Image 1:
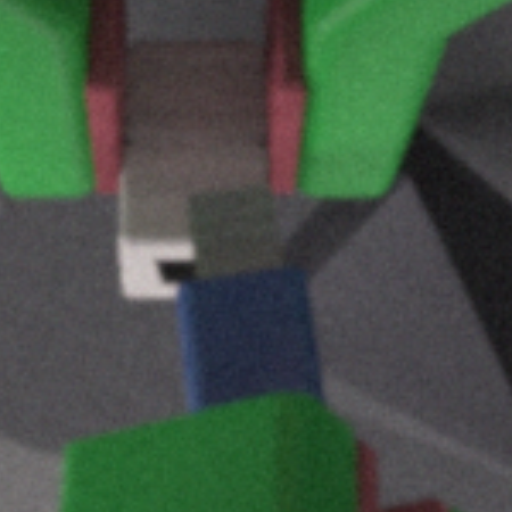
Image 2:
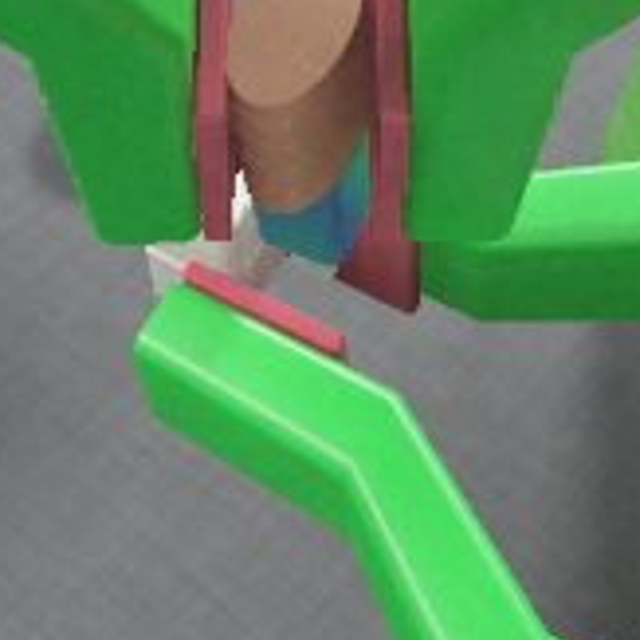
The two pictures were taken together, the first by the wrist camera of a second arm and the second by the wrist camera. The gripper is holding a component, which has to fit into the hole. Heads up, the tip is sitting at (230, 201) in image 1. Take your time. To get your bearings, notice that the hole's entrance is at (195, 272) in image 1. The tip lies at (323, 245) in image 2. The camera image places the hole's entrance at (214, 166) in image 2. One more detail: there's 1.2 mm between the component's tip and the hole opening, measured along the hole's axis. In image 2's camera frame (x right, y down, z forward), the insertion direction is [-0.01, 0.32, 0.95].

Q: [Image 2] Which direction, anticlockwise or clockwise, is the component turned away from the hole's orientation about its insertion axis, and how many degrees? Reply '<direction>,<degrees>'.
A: anticlockwise,7
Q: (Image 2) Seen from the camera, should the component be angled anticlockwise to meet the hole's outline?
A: No
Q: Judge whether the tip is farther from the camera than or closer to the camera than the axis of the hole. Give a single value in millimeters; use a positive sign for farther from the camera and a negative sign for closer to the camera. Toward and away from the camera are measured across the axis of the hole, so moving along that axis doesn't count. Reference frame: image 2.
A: -10.3
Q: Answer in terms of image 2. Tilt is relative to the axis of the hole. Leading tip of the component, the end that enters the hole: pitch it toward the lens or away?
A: Toward the lens
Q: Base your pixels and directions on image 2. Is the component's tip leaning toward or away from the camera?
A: It's leaning away from the camera.
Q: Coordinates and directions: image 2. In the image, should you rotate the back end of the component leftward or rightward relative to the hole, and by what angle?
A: Rightward, 4°
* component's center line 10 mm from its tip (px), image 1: (245, 308)
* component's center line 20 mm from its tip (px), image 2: (311, 156)
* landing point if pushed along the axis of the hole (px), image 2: (323, 251)
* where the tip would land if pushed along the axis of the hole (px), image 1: (230, 188)
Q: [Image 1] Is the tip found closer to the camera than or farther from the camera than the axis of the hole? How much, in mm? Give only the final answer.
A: 14.4 mm closer
